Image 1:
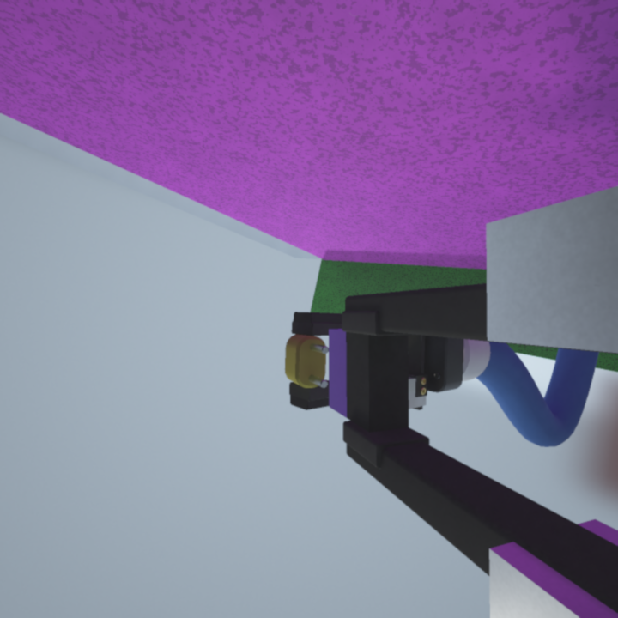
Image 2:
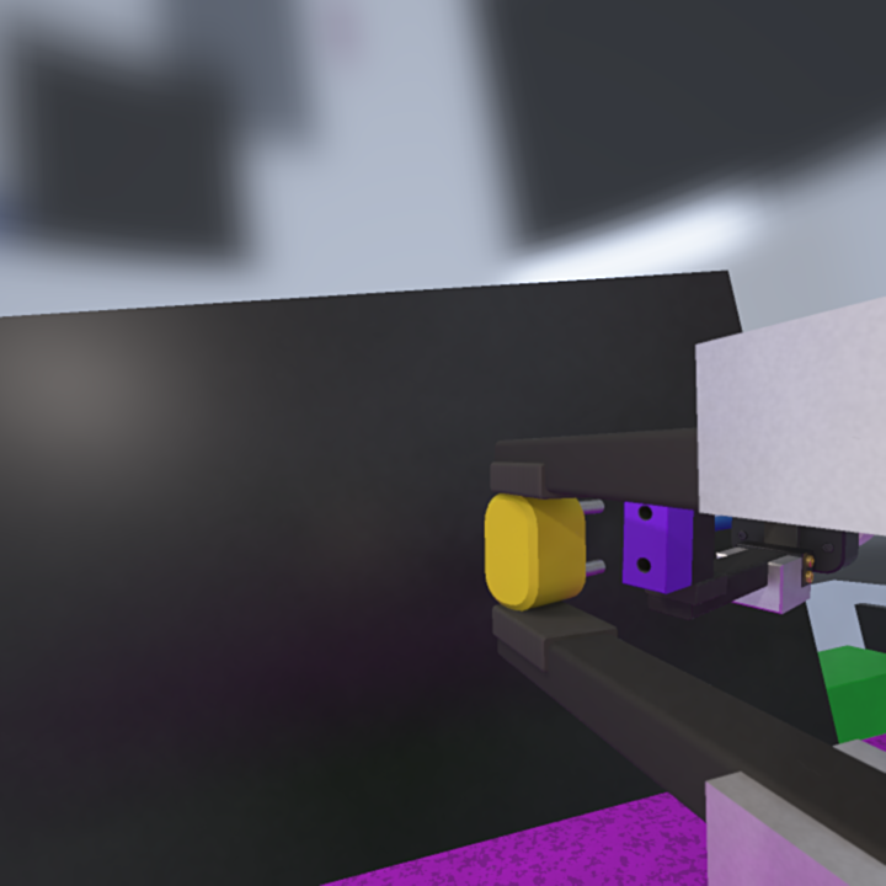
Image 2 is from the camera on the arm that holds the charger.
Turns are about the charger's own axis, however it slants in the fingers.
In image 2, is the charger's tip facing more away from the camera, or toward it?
away
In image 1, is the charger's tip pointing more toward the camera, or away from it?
toward
